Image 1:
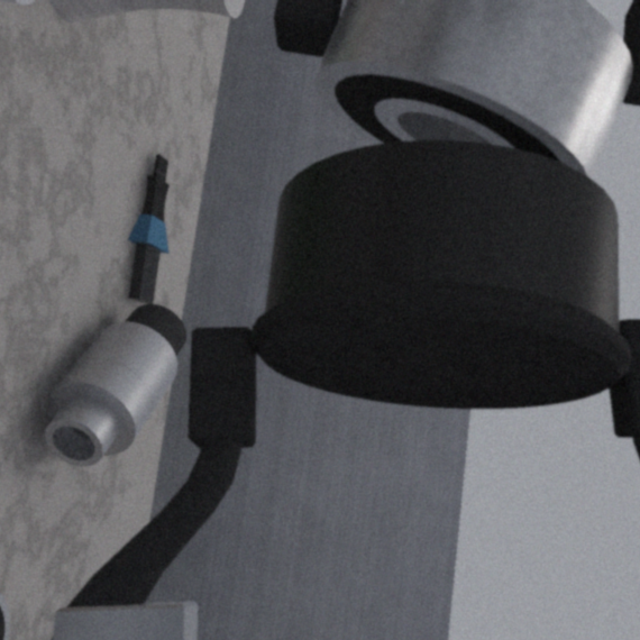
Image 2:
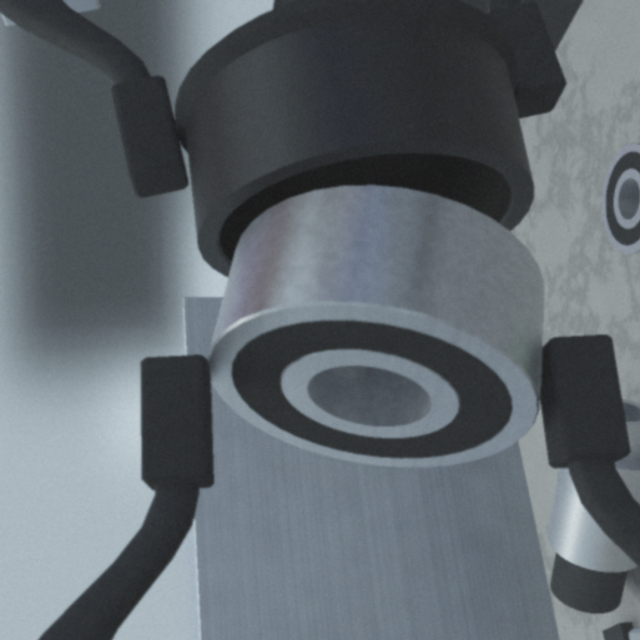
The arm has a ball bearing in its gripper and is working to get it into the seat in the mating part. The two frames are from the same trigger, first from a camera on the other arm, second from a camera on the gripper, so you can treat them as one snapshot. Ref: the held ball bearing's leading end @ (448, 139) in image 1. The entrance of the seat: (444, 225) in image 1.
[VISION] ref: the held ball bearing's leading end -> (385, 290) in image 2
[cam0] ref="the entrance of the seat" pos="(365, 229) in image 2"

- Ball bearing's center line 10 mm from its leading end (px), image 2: (376, 347)
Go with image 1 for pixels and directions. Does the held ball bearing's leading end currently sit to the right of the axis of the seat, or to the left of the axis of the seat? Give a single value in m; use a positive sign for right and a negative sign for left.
-0.0002
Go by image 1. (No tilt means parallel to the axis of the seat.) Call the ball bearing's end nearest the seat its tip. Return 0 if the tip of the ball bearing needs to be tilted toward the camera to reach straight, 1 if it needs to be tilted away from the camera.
0
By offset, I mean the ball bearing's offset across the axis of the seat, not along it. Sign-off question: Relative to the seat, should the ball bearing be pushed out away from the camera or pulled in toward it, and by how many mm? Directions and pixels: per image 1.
Out away from the camera, 5.4 mm
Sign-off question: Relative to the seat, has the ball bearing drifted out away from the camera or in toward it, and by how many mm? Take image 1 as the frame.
In toward the camera, 5.4 mm
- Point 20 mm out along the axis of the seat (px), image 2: (384, 349)
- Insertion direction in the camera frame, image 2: [-0.13, -0.95, 0.28]
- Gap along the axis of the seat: 0.0125 m
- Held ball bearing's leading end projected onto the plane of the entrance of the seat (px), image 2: (373, 214)
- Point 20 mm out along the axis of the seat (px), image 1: (451, 116)
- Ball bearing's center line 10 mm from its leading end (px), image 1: (472, 82)
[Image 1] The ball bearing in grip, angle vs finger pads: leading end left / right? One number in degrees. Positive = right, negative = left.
-13
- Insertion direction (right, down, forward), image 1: [-0.08, 0.95, -0.30]
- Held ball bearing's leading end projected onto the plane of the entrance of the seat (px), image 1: (444, 211)
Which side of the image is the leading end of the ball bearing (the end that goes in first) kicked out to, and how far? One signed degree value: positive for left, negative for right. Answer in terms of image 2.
-15°
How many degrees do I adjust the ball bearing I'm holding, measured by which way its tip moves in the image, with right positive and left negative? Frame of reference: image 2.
-15°
